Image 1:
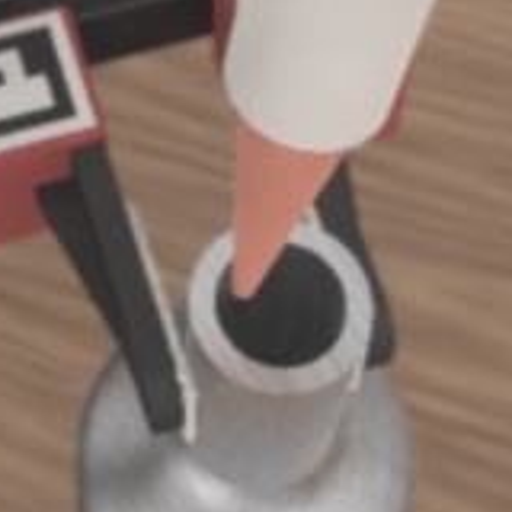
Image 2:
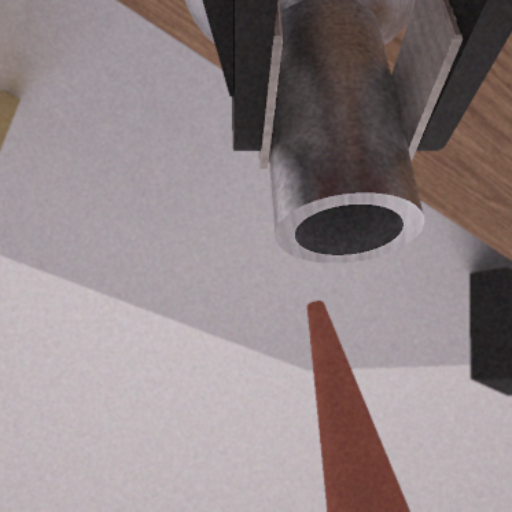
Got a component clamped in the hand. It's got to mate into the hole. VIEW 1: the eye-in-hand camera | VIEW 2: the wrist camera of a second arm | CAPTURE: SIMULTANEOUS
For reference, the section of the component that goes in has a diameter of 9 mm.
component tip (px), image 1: [242, 288]
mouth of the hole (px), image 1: [280, 303]
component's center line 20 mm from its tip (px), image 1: [285, 151]
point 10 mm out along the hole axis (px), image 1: [291, 254]
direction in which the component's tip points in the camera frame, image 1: [-0.11, 0.67, 0.74]
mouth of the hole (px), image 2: [348, 231]
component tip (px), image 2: [315, 304]
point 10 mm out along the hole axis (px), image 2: [361, 320]
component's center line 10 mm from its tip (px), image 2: [340, 403]
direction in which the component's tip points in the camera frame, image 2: [-0.13, -0.80, 0.59]
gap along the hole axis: 8.0 mm
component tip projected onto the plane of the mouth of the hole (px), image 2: [307, 235]
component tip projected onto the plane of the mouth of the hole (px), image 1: [236, 325]
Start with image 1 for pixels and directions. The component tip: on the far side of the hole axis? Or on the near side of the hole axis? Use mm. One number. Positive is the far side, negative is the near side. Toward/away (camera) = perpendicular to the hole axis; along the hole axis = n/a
-2.8
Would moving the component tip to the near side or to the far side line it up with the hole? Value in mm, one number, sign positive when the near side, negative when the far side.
-2.8
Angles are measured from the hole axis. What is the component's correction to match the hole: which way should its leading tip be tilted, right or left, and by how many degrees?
Right, 4 degrees
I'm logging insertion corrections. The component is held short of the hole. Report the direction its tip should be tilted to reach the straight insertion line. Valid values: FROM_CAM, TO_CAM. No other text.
FROM_CAM
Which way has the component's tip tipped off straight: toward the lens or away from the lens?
Toward the lens, by 6°.
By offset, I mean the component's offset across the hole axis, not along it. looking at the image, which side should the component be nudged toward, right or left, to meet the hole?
right
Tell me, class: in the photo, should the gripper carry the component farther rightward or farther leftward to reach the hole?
It should carry it farther rightward.
